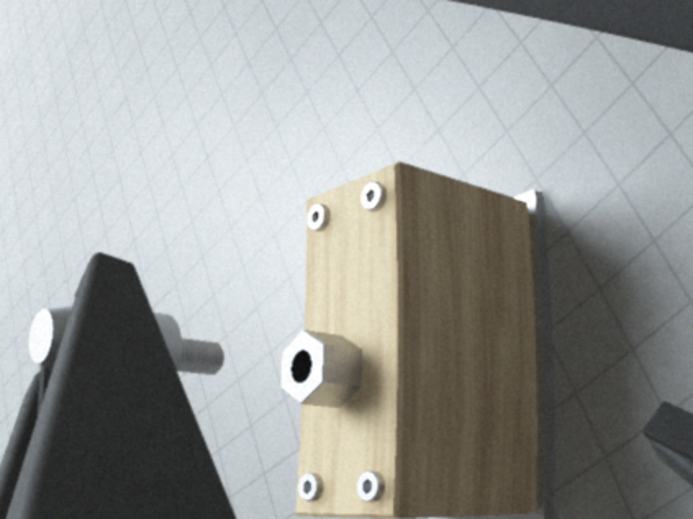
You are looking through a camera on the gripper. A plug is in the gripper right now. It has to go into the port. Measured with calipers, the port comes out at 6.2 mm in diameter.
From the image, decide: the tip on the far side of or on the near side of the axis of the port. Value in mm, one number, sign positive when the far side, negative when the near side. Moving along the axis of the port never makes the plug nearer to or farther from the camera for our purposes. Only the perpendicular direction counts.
0.5
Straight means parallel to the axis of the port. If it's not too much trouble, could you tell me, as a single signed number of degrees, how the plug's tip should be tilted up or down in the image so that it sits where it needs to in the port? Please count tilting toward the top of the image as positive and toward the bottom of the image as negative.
-2°
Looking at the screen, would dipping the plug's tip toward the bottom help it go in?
Yes
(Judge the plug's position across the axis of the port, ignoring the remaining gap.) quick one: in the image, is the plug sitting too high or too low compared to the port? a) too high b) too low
b
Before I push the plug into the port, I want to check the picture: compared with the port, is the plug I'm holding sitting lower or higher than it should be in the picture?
lower
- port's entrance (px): (301, 366)
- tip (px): (217, 359)
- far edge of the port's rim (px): (290, 365)
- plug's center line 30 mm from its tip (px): (51, 337)
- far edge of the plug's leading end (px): (211, 358)
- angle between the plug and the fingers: 74 degrees
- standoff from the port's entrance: 17.2 mm
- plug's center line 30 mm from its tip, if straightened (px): (51, 332)
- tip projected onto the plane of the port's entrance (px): (299, 370)
